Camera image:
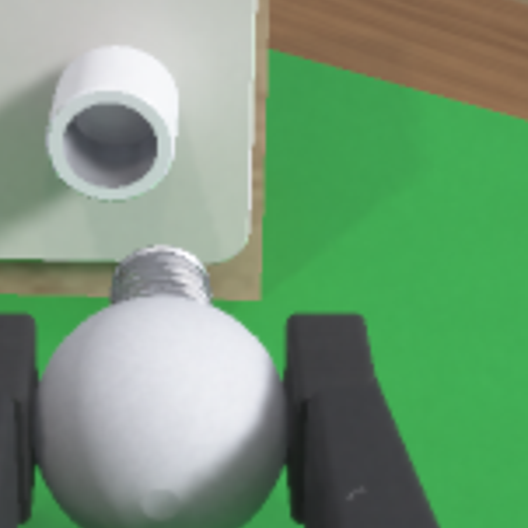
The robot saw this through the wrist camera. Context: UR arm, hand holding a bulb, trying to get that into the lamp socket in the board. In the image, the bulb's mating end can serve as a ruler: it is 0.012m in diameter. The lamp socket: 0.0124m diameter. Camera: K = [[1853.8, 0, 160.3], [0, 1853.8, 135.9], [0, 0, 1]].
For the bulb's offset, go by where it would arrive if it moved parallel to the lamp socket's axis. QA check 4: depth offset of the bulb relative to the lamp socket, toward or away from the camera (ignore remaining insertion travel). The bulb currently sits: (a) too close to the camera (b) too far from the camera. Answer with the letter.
b

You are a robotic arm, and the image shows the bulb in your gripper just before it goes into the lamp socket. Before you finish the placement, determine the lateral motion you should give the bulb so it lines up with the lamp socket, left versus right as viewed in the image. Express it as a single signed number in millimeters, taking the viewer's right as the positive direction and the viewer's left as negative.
-8.2 mm

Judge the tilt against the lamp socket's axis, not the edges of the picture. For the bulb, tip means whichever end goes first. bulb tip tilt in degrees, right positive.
-3

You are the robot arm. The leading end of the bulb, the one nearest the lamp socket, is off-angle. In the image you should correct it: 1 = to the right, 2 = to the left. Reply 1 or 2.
1

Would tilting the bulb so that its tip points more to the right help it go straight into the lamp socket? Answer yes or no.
yes
